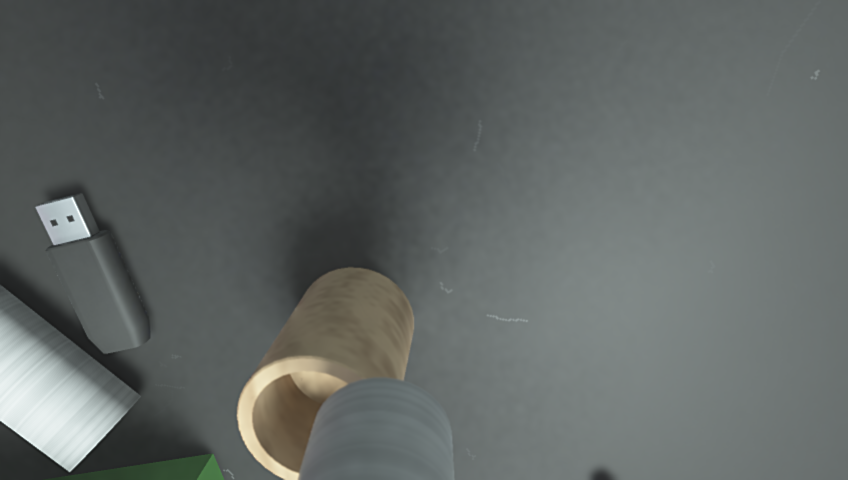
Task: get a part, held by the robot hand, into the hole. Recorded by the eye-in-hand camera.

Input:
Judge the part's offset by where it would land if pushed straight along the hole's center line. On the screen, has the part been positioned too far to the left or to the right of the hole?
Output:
It has been positioned too far to the right.
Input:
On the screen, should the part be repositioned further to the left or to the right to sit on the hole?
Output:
It should be repositioned further to the left.
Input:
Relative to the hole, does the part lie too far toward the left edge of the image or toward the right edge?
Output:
It lies too far toward the right edge.
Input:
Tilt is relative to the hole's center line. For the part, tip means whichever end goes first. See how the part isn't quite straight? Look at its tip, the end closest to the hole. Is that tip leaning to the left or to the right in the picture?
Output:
Left
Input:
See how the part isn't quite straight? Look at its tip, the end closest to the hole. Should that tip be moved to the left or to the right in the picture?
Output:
Right
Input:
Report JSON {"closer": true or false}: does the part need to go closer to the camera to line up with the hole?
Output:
{"closer": false}
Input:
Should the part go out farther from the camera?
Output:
Yes
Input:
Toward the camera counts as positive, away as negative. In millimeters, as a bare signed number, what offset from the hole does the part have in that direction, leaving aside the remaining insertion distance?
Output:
11
